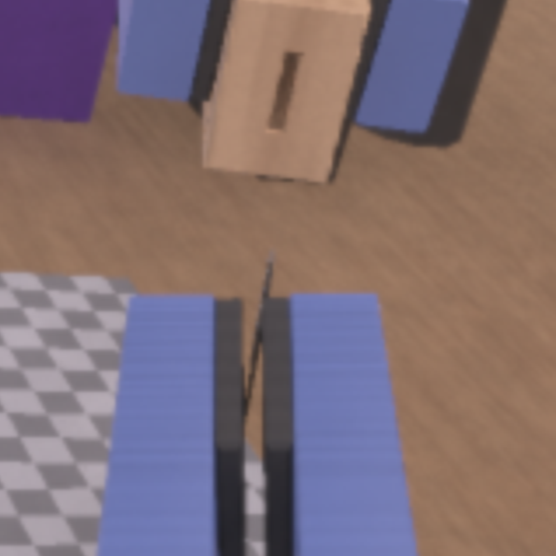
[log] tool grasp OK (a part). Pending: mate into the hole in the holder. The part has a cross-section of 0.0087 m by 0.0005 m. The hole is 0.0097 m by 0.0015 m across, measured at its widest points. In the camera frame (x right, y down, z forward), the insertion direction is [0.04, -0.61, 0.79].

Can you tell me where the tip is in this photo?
(265, 289)
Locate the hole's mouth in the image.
(284, 93)
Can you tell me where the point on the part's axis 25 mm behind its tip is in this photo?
(251, 386)
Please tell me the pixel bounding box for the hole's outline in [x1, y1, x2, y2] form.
[268, 53, 300, 132]
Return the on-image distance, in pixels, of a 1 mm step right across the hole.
9.5
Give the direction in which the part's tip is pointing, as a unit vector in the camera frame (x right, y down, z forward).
[0.14, -0.34, 0.93]
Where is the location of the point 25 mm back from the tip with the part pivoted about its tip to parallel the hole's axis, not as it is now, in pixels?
(274, 457)
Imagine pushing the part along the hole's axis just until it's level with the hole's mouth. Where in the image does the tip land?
(260, 188)
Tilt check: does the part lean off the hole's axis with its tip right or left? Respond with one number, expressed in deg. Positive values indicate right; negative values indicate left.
4
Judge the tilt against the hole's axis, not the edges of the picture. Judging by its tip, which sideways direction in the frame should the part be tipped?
Left
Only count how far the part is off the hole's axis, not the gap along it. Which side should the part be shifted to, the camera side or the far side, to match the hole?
The camera side, 12.0 mm.
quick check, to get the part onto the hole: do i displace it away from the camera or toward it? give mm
toward the camera, 12.0 mm
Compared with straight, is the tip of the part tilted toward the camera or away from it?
The tip is tilted 18° away from the camera.
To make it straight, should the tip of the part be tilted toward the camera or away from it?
The tip should be tilted 18° toward the camera.
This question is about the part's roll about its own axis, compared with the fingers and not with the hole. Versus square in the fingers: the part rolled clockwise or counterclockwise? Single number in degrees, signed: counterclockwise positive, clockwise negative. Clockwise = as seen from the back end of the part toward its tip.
-11
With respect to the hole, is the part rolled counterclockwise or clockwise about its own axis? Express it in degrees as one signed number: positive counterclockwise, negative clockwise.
0
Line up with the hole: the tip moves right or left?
right
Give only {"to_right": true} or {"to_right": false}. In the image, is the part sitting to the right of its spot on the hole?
{"to_right": false}
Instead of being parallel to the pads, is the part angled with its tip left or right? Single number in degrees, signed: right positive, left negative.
4
